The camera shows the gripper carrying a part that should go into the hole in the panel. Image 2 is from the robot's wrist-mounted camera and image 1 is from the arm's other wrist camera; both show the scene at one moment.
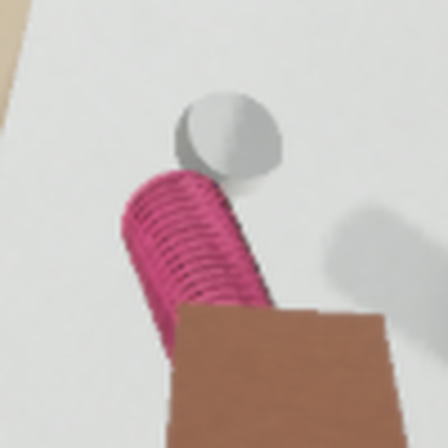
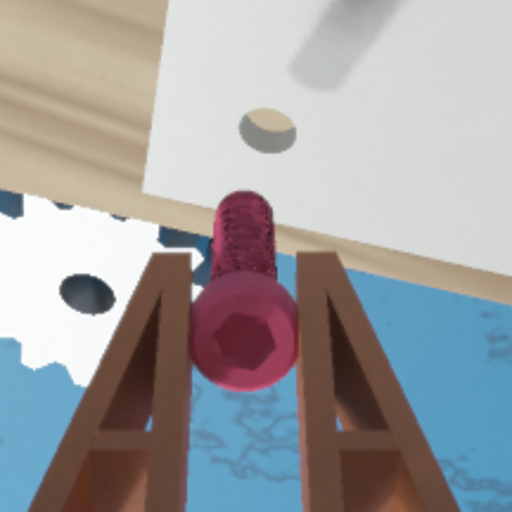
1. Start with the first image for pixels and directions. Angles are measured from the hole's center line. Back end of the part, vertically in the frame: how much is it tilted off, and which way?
12°, down
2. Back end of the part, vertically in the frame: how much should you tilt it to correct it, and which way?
12°, up
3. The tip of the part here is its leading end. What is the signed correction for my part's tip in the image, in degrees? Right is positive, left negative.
23°
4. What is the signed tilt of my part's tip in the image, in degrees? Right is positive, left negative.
-23°
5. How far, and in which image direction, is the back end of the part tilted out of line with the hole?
23° to the right
